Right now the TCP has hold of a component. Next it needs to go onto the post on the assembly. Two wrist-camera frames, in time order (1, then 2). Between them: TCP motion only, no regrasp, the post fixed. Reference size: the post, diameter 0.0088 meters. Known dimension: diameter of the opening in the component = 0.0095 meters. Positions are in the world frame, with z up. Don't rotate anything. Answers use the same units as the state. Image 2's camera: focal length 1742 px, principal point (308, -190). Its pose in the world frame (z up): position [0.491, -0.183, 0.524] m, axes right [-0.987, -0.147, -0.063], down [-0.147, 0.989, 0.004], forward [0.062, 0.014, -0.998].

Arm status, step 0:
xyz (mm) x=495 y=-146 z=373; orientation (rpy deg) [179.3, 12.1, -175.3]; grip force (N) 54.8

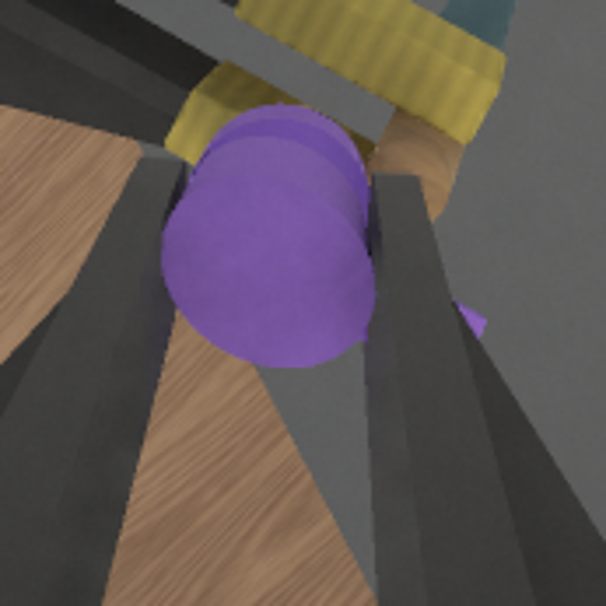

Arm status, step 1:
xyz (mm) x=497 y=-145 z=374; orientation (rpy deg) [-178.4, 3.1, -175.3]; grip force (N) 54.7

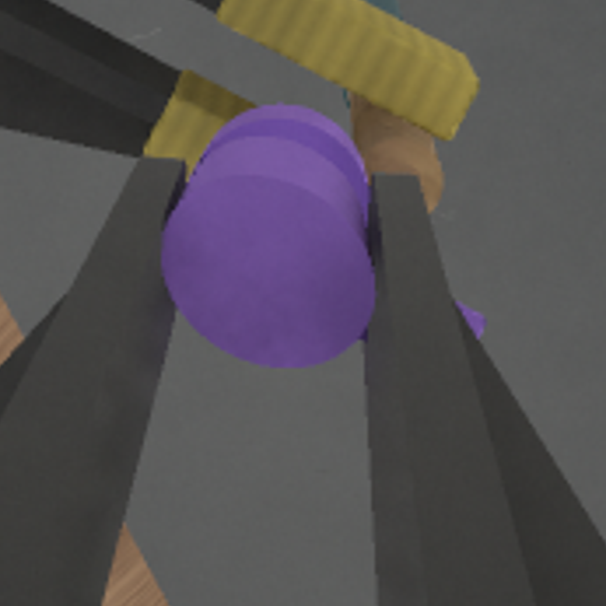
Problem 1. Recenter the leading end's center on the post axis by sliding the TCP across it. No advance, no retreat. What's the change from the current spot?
x=-12 y=-2 z=-1
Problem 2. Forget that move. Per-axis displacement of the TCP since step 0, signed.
x=2 y=1 z=1
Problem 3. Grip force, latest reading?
54.7 N
